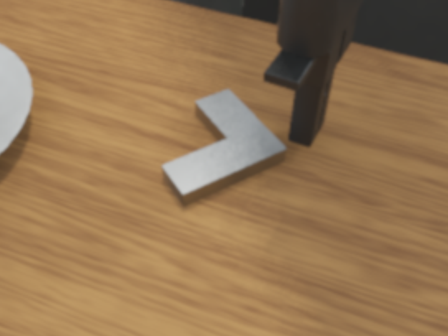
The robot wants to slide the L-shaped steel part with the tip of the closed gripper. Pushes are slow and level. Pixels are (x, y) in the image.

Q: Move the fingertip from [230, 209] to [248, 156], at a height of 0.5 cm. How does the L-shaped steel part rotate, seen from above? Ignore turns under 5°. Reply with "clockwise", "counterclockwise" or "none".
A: counterclockwise
